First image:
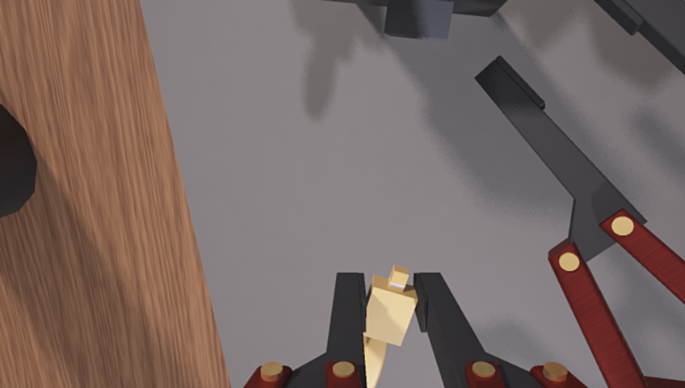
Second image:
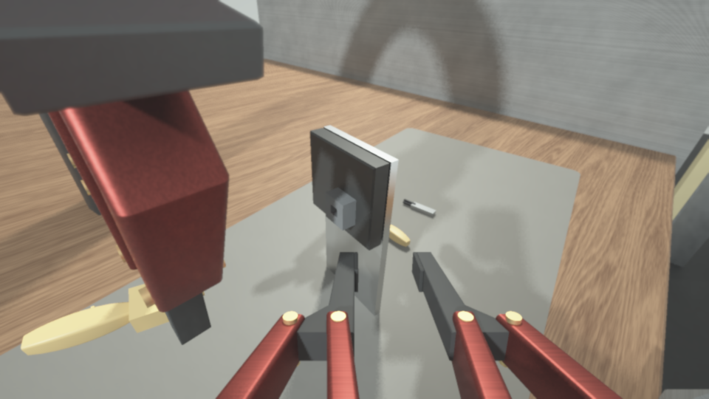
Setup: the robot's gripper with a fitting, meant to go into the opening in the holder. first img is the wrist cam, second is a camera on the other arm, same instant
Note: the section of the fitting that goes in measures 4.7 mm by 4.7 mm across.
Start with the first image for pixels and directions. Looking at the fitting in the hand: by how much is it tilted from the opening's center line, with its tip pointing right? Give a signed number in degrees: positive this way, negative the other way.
+9

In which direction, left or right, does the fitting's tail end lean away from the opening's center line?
Left

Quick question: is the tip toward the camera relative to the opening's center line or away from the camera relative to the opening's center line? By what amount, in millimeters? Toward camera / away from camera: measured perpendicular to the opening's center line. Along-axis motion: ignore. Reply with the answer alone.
6 mm away

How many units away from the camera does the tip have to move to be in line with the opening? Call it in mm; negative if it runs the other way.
-6

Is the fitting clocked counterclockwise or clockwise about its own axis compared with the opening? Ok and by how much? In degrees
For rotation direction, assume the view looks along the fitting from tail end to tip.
Hard to tell from this view: somewhere between 24° clockwise and 6° counterclockwise. A closer look or another angle would help.

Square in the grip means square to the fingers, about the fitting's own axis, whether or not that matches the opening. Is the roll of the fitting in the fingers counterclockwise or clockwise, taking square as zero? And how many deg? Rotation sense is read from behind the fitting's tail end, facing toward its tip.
Unclear from this view: somewhere between 12° clockwise and 18° counterclockwise. A closer look or another angle would help.
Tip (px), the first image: [401, 269]
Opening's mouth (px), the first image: [416, 37]
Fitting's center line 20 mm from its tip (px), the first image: [382, 324]
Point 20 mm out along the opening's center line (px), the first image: [404, 116]
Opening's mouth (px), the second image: [333, 211]
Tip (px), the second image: [202, 287]
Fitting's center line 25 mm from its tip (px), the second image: [127, 312]
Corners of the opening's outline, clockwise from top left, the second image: [330, 204], [336, 209], [336, 217], [330, 213]
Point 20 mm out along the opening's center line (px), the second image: [299, 225]
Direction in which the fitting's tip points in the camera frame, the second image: [0.87, -0.23, 0.43]
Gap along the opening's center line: 67 mm
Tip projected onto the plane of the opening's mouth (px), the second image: [340, 225]
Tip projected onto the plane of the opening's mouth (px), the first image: [439, 41]
